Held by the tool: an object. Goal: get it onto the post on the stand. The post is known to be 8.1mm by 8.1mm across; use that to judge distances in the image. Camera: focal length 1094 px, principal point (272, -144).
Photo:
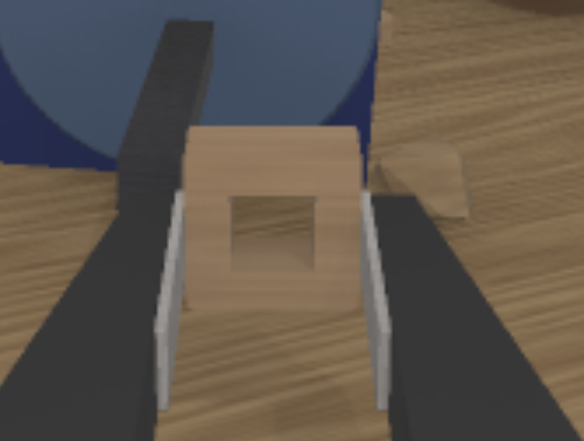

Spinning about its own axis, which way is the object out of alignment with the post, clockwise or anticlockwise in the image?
It's out anticlockwise.
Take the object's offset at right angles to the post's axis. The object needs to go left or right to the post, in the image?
Left
